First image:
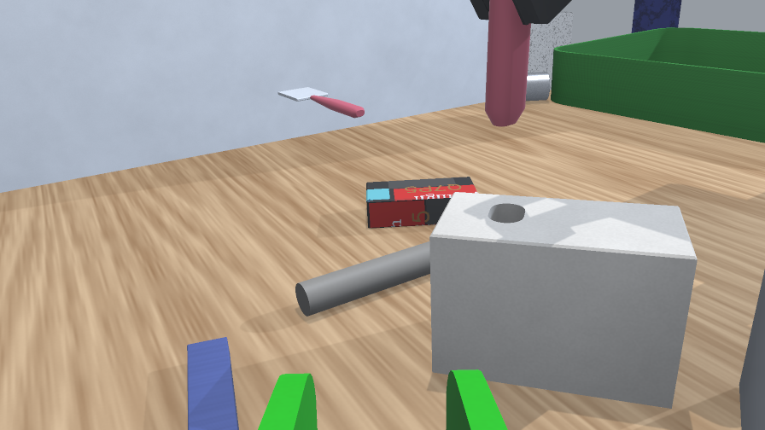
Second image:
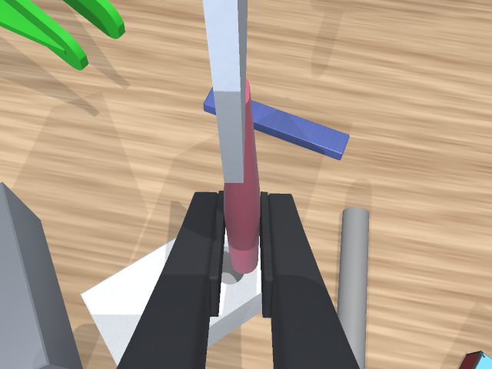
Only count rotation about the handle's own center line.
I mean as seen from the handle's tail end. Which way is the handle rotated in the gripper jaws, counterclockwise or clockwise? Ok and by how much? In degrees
0°
